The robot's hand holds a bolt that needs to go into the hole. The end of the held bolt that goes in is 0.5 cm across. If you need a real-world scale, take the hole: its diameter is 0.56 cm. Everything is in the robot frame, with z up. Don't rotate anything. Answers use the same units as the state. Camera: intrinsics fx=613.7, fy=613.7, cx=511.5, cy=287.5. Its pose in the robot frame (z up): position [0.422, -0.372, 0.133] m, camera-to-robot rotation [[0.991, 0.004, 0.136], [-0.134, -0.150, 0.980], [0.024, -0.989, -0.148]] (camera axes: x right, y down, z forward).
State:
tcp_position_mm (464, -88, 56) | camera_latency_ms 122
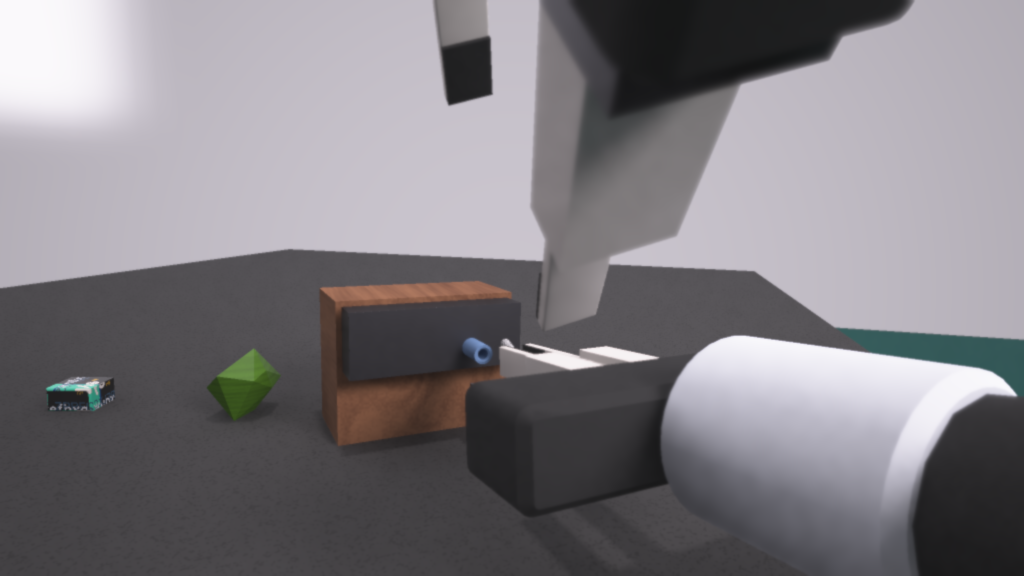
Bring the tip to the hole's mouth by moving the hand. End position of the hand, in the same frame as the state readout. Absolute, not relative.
(453, -86, 50)
